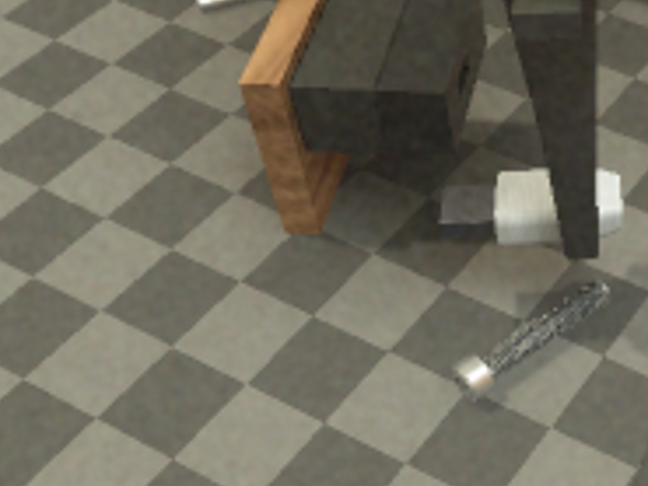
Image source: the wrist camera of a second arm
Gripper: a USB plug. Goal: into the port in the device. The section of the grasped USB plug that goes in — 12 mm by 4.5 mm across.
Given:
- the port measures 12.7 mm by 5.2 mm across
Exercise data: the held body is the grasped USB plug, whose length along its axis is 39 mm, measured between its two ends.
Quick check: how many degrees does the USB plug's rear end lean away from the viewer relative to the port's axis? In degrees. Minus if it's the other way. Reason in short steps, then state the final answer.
If it were straight, the USB plug would be seen about 77° from end-on
It's seen about 82° from end-on
Its rear end leans 82 - 77 = 5° away from the viewer, so its tip points toward the viewer
=> +5
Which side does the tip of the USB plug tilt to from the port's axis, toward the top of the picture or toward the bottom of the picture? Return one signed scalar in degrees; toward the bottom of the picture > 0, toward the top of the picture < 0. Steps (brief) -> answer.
Tip at (442, 211)
30 mm back along its center line: (581, 204)
If it were straight, that would be at (580, 217)
The difference has a component of 12.9 px toward the top of the picture
At about 4.57 px/mm, that's 12.9 / 4.57 = 2.8 mm
Its rear end leans asin(2.8 / 30) = 5° that way, so its tip points toward the bottom of the picture
=> +5
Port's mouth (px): (462, 78)
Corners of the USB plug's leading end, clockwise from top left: (443, 185), (445, 200), (441, 238), (438, 223)
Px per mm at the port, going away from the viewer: 1.0
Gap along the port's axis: 2.1 mm
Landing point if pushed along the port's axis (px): (432, 211)
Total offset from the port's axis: 37.8 mm
